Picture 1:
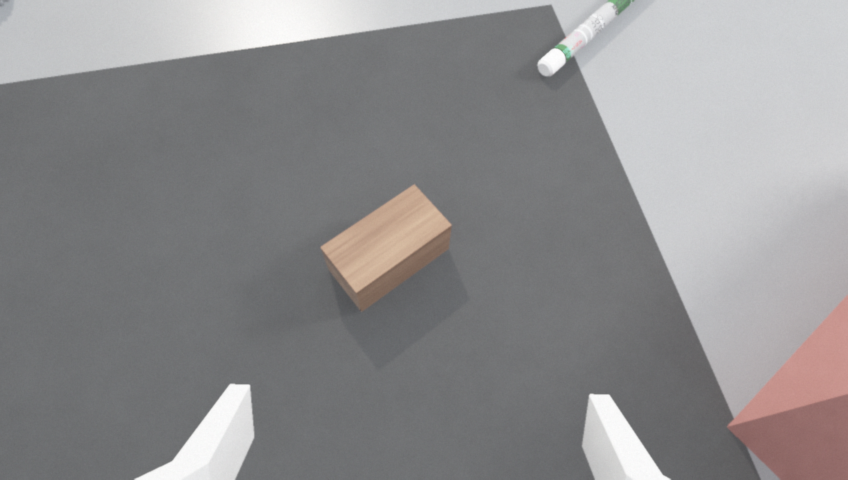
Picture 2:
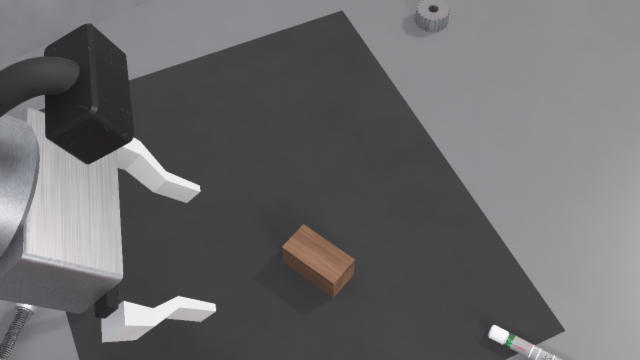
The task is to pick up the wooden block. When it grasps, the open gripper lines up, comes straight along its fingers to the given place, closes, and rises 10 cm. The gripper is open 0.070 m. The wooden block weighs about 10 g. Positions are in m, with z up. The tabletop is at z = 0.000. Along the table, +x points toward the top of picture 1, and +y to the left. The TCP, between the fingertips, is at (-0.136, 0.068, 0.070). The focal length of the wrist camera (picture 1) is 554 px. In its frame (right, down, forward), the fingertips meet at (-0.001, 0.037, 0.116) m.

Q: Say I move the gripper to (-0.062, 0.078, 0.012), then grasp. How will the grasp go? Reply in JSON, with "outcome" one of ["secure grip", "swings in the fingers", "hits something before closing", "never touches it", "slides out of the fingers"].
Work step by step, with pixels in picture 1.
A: Open fingertips: (294, 226) and (487, 231)
Their height above the table: 0.012 m
Way in: clear.
The fingers overlap it by 0.017 m from their tips.
Width at the pads: 0.044 m
Once gripped, the pads press on it head-on.
Weight: about 10 g
Center of mass: (388, 248)
The pads can hold that.
Answer: {"outcome": "secure grip"}
